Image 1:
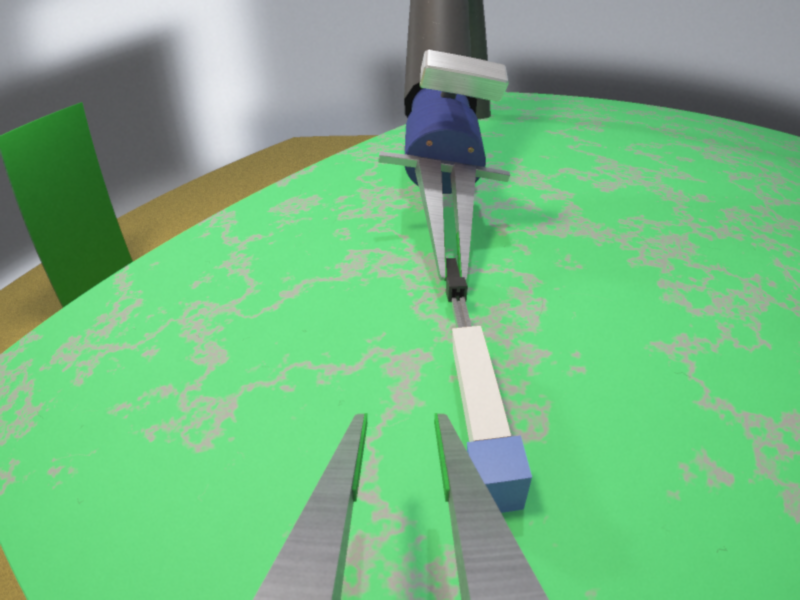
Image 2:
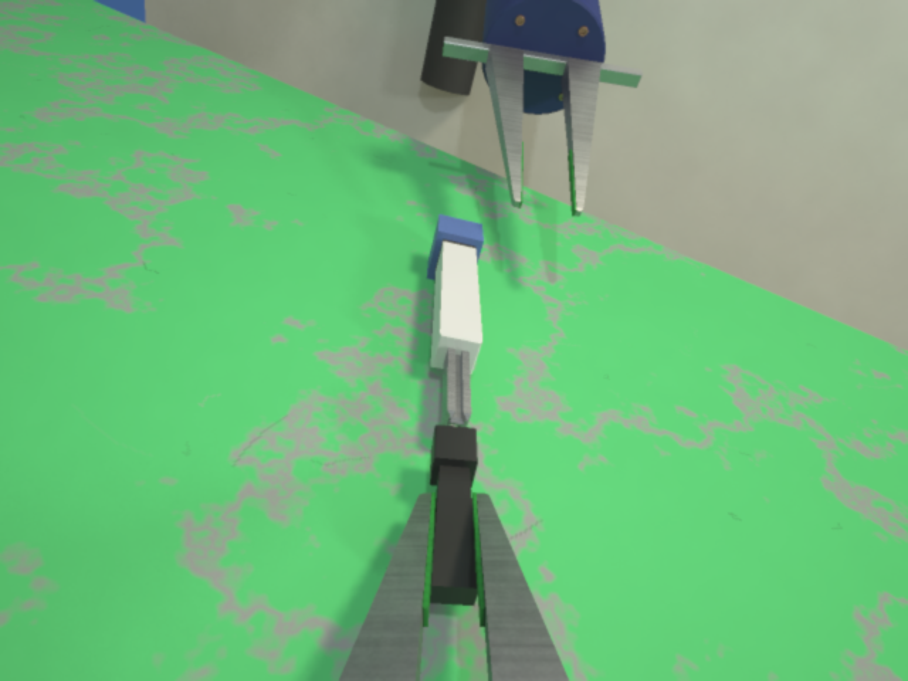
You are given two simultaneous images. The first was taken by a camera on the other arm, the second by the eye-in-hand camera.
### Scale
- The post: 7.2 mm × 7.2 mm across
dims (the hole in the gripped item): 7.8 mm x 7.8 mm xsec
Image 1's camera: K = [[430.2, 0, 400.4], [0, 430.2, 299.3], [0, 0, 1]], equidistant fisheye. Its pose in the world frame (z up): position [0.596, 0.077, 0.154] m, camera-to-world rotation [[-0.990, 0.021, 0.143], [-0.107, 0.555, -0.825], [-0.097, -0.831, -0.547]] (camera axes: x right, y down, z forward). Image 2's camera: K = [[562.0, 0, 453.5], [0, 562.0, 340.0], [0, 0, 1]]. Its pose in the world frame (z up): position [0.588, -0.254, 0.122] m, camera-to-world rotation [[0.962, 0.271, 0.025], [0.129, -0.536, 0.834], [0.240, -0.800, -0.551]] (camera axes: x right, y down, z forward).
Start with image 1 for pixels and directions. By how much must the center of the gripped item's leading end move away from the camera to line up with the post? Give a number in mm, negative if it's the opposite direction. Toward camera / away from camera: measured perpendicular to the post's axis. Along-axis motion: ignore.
0.4
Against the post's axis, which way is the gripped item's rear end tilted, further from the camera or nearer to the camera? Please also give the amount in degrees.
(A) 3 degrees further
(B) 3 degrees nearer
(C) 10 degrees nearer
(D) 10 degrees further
A
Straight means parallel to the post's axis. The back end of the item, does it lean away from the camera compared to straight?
Yes
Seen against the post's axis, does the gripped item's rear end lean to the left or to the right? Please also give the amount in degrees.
1 degree left
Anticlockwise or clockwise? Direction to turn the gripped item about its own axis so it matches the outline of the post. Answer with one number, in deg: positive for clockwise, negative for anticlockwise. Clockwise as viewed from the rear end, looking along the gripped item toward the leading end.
6
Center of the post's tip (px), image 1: (457, 301)
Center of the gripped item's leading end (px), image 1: (457, 294)
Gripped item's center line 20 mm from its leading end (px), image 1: (453, 279)
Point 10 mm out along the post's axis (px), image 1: (455, 292)
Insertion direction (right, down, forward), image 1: [0.03, 0.55, -0.84]
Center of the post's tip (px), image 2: (456, 424)
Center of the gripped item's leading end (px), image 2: (453, 439)
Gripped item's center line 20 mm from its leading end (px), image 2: (453, 500)
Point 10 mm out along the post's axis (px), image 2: (456, 449)
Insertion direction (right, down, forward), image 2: [0.00, -0.57, 0.82]
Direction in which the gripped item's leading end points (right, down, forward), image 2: [0.00, -0.62, 0.79]
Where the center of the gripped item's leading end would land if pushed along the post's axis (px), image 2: (453, 422)
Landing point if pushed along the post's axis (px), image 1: (459, 300)
